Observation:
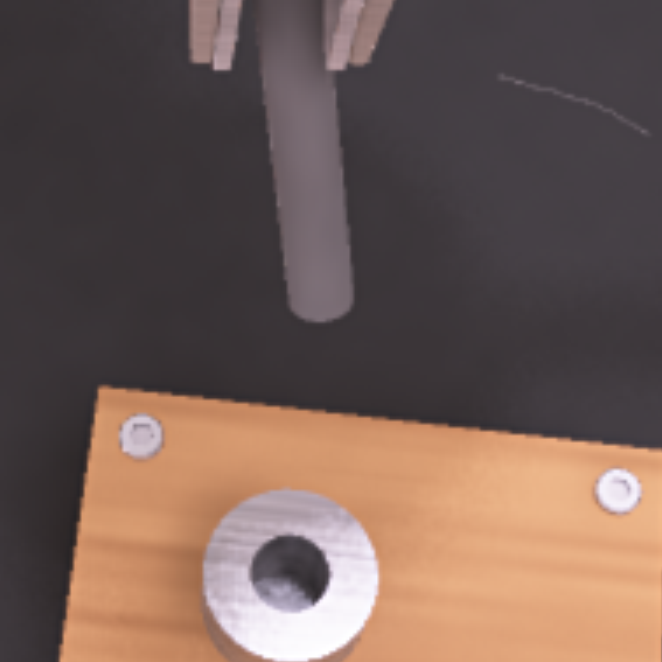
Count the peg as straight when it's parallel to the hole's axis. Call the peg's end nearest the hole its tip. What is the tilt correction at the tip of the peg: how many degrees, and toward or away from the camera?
23° away from the camera

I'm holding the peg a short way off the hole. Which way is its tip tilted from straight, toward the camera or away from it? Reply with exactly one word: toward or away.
toward

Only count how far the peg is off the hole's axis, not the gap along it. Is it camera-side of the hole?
No.

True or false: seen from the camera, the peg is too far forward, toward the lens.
False

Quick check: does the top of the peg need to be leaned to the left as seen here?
No.

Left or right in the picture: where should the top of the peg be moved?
Right

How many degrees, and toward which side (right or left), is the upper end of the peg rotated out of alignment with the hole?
12° to the left
